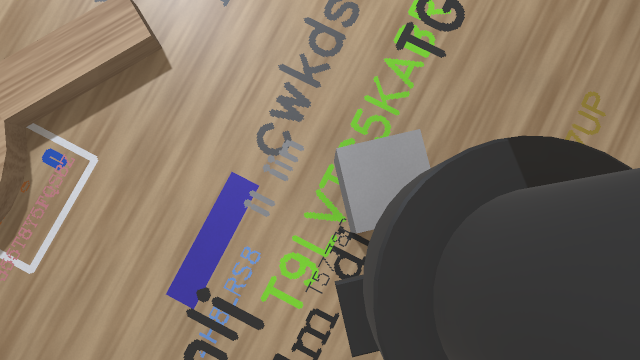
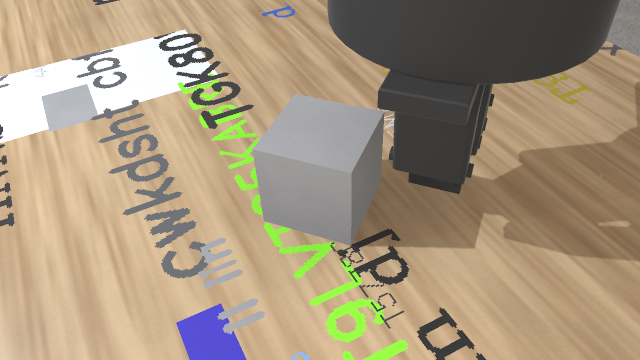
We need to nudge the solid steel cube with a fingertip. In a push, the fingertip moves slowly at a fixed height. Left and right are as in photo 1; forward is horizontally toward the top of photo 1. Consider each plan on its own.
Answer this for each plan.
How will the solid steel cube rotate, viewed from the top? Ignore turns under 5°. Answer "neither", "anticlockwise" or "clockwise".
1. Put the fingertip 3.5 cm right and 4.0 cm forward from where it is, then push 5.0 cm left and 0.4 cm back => neither
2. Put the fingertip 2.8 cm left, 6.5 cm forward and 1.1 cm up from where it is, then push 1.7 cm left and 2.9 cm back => anticlockwise
